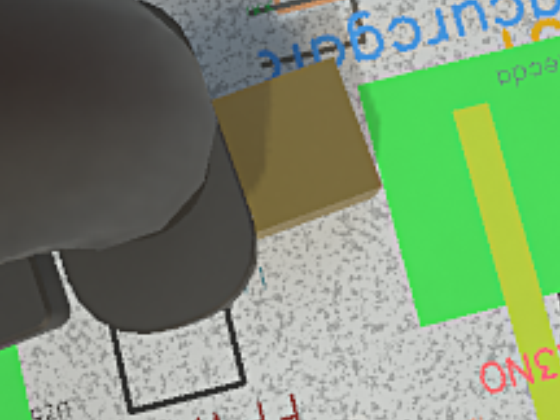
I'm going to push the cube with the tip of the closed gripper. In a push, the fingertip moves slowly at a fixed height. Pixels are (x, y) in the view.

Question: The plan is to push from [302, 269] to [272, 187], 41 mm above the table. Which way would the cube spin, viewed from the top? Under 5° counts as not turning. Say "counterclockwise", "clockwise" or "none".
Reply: clockwise
